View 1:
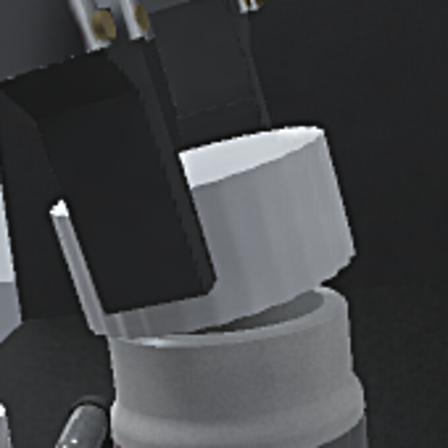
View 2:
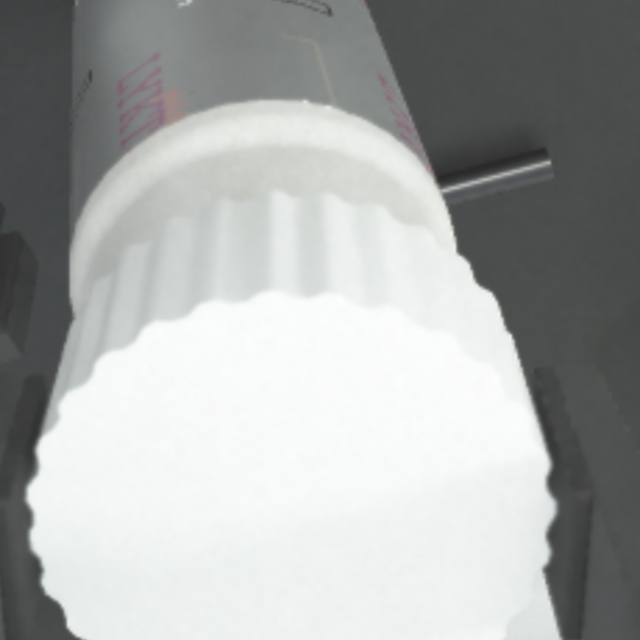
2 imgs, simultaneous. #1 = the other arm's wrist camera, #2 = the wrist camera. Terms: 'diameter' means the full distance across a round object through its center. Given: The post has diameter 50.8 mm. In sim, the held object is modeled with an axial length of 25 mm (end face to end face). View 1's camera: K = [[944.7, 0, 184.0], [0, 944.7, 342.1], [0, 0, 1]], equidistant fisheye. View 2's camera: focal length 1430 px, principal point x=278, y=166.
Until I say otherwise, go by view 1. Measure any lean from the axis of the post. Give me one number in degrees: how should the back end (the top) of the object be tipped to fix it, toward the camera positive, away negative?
-3.6°
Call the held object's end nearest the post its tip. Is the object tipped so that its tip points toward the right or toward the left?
Its tip points toward the right.
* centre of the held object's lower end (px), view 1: x=220, y=282
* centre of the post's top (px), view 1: x=226, y=307
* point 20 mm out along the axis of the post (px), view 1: x=215, y=213
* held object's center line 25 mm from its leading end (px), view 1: x=186, y=168
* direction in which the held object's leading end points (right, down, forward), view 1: [0.29, 0.91, 0.30]
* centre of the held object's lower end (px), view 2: x=289, y=400
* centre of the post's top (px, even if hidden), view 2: x=282, y=376
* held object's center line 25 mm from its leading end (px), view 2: x=290, y=523
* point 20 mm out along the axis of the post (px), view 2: x=302, y=486
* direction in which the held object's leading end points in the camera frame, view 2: [0.00, -0.39, 0.92]
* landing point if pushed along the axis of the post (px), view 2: x=284, y=372
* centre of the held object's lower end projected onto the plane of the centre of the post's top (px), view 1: x=223, y=307
